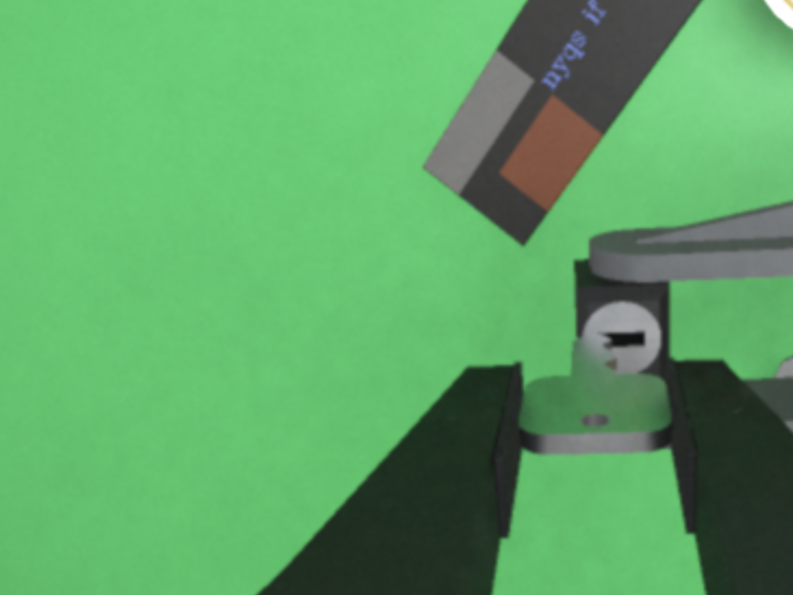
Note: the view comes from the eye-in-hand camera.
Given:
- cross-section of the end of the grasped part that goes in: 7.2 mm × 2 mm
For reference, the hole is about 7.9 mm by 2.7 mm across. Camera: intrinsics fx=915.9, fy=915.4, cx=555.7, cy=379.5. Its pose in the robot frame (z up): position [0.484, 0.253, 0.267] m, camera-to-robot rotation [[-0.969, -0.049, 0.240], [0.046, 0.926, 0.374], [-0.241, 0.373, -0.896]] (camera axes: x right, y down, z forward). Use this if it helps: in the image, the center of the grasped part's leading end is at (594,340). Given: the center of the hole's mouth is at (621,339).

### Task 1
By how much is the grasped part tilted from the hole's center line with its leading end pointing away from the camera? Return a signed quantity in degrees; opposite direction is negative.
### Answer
0

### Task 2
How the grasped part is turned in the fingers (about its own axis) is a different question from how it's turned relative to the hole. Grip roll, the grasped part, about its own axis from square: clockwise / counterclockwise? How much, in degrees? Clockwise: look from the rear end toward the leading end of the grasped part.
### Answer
0°

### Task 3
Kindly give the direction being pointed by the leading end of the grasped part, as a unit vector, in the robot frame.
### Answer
[0.21, 0.00, -0.98]

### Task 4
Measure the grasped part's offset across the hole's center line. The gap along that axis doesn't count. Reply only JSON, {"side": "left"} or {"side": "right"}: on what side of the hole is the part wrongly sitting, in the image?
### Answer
{"side": "left"}

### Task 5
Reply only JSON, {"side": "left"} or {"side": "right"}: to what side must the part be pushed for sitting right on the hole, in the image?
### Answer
{"side": "right"}

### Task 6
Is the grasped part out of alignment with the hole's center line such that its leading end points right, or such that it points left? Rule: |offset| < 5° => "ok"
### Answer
ok

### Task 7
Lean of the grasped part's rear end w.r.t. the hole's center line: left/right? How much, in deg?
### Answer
1° left

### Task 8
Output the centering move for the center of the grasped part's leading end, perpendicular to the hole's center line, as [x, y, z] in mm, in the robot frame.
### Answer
[-4.5, 0.2, -1.1]

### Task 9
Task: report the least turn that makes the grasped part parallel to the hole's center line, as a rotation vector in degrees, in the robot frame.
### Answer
[0, -1, 0]

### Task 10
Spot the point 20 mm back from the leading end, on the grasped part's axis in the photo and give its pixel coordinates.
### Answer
(594,385)

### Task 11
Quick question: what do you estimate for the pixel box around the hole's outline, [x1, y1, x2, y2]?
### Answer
[597, 331, 645, 347]

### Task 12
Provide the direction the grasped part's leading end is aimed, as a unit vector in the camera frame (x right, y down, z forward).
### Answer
[0.04, -0.38, 0.93]

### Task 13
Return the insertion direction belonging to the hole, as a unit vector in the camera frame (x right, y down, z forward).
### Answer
[0.01, -0.37, 0.93]

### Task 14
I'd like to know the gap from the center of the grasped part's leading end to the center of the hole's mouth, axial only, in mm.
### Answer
0.2

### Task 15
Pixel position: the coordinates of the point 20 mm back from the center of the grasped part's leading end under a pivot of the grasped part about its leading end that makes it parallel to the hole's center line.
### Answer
(597,384)

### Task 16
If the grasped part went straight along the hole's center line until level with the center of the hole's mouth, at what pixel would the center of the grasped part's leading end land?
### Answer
(594,339)
